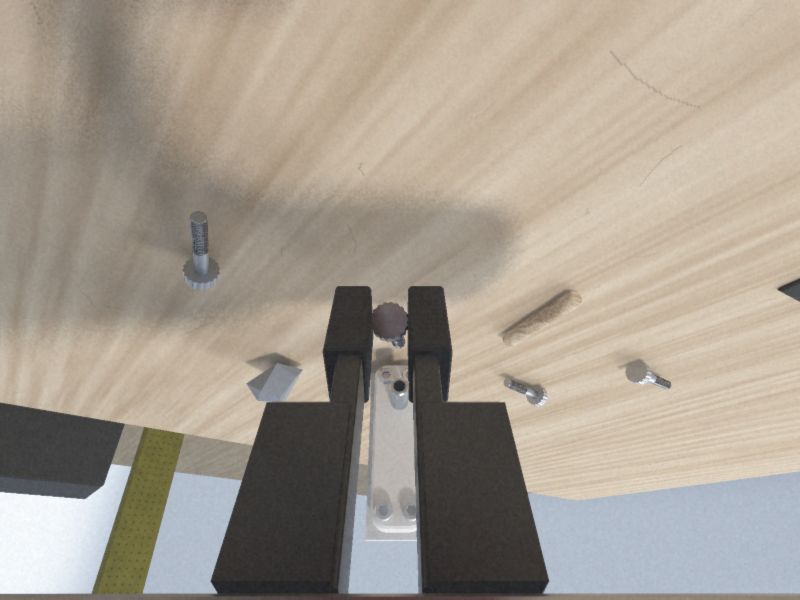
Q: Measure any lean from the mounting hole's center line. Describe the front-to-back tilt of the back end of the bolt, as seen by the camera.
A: Leaning toward the camera
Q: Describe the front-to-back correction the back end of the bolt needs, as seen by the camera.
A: Leaning away from the camera
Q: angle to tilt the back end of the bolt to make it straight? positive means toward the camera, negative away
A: -15°
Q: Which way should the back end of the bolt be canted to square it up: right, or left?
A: It should be canted right.
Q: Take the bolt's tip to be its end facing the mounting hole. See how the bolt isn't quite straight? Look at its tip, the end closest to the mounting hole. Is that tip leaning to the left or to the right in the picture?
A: Right
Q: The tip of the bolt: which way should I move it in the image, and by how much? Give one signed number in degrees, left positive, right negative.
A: 6°
